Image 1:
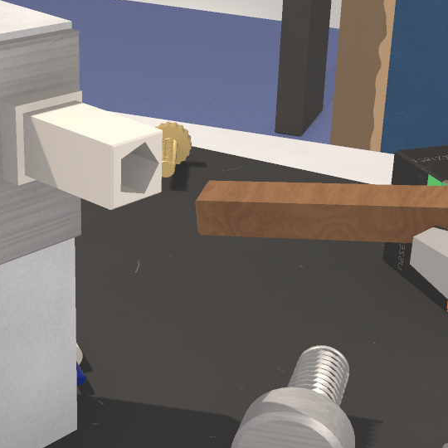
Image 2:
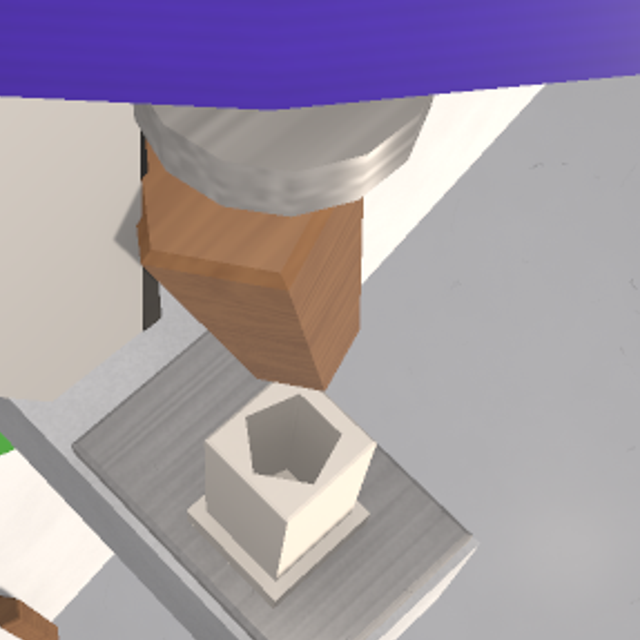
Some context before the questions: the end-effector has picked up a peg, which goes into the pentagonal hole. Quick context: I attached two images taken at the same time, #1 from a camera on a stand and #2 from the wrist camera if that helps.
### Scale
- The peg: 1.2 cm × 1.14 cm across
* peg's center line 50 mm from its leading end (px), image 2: (263, 245)

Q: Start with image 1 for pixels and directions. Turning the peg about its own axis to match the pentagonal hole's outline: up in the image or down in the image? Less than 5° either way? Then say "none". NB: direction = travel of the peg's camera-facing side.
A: none
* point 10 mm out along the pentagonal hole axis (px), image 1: (171, 182)

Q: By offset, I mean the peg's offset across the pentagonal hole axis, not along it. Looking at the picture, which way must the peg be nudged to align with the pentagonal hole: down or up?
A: Up

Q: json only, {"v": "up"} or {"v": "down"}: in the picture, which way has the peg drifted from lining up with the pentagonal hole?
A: {"v": "down"}
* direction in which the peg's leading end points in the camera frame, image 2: [0.12, -0.05, 0.99]
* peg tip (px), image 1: (205, 210)
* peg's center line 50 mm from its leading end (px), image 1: (439, 217)

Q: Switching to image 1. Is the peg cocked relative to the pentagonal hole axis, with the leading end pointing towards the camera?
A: yes

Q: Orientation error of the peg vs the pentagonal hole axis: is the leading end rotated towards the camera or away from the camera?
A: towards
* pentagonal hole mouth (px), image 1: (138, 170)
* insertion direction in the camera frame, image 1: [-0.81, -0.30, 0.50]

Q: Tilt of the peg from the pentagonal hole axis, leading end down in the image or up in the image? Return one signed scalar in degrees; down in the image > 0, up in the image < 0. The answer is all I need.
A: 17
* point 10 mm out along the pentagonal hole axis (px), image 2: (296, 408)
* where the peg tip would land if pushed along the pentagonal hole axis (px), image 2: (288, 417)
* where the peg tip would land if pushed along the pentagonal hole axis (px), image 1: (131, 182)
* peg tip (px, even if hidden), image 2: (300, 338)

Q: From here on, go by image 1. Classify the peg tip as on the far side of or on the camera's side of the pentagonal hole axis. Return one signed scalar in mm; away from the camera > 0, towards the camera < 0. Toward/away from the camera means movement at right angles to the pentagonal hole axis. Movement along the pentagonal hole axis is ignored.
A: -0.5
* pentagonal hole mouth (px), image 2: (290, 440)

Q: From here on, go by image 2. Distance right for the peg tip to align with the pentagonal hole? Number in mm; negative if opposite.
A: 0.8

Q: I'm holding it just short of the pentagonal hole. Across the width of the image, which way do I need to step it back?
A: To the right.
